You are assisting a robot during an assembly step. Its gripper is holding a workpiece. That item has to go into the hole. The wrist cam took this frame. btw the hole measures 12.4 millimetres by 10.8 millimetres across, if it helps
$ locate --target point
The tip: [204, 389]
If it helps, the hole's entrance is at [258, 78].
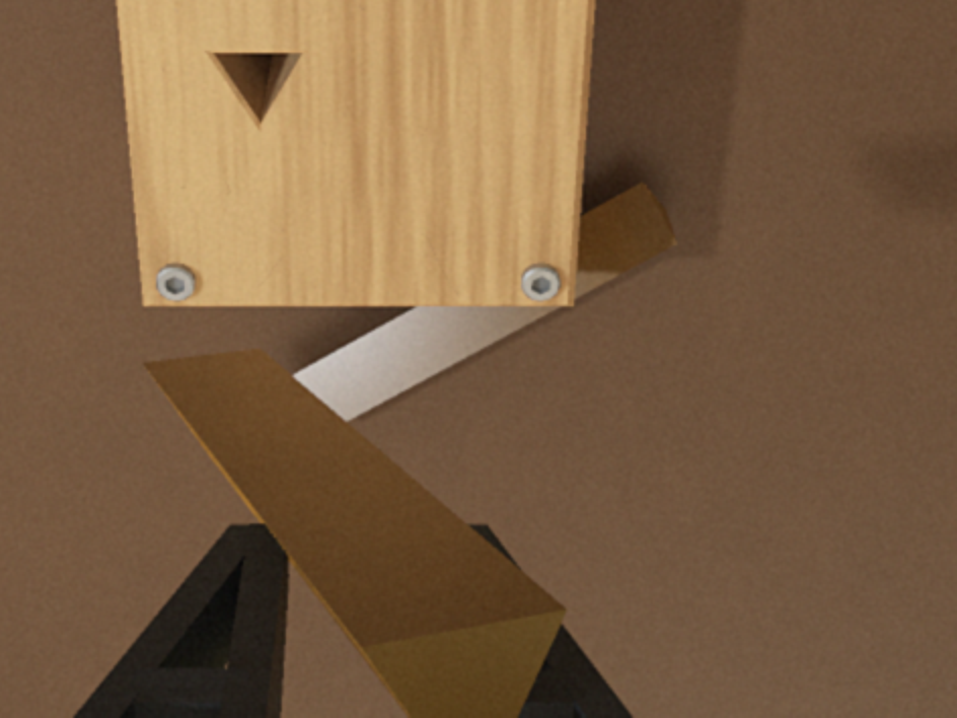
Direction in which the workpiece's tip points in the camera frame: [-0.30, -0.12, 0.95]
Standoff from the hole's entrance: 75.3 mm
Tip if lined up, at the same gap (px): [204, 389]
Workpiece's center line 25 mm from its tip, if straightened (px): [174, 562]
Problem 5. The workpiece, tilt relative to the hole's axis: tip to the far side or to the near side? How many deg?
24.6 degrees to the far side
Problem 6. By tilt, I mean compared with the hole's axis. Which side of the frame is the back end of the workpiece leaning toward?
Right
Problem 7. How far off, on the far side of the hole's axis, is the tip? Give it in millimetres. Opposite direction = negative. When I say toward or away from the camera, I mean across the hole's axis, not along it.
0.0
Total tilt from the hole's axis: 27.7 degrees
